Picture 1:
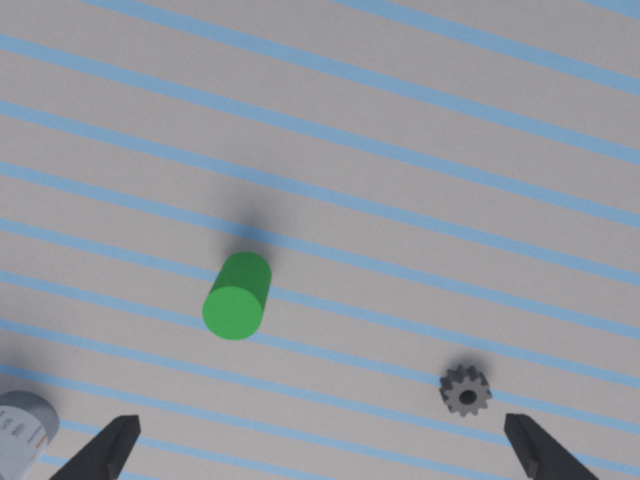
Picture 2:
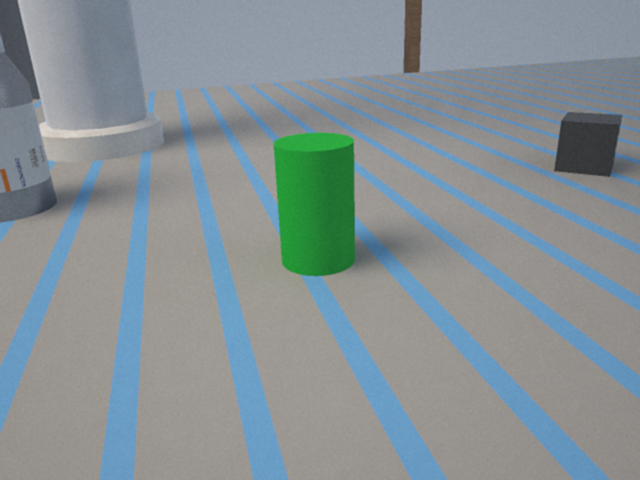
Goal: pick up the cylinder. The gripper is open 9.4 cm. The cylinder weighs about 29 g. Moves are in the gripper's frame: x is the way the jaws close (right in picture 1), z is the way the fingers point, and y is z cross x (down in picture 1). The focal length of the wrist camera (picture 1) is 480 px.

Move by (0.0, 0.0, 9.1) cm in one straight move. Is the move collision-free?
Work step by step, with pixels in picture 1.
Path of the gripper's tip: (322, 421) to (321, 279)
Height above the table: 15.4 cm to 6.3 cm
Nothing is in the way.
Answer: Yes.
